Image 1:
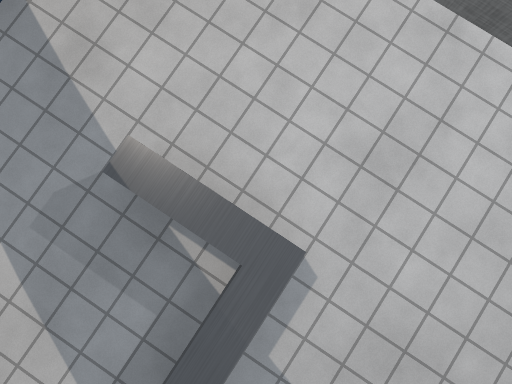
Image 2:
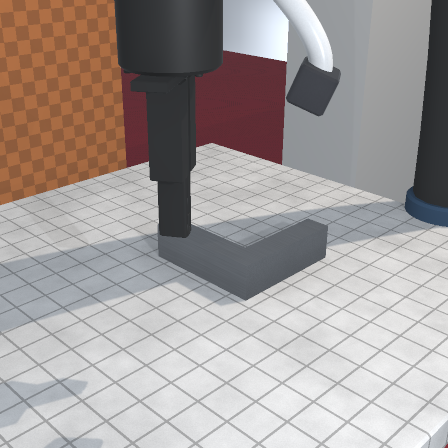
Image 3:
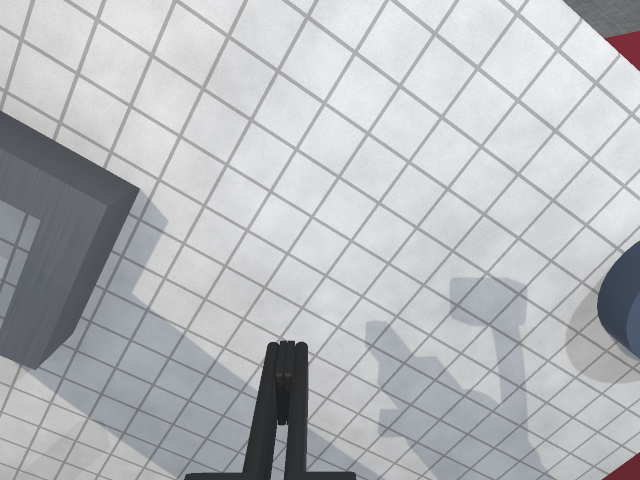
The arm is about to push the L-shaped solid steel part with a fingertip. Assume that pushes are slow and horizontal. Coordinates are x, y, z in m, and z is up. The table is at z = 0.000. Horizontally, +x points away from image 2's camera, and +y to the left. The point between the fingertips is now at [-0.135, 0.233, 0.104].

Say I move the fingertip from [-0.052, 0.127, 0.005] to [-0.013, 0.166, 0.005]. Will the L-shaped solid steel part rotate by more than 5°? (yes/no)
no
